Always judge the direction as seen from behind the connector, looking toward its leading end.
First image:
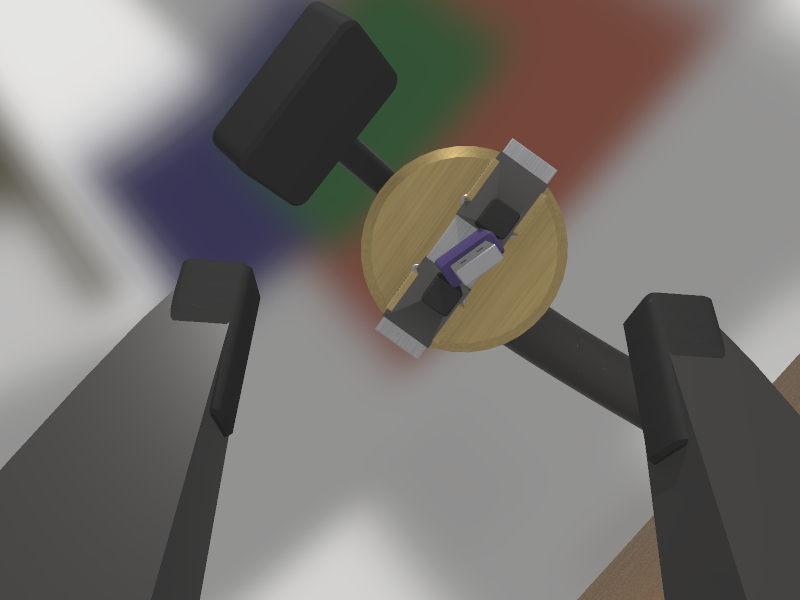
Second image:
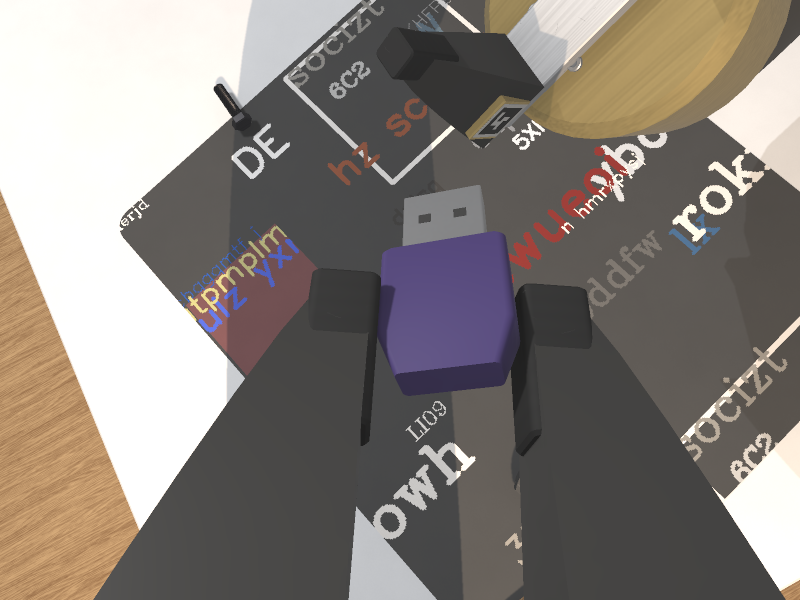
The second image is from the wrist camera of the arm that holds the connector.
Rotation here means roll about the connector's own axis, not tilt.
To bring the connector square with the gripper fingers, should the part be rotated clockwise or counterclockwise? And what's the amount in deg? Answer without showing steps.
Clockwise, 19°
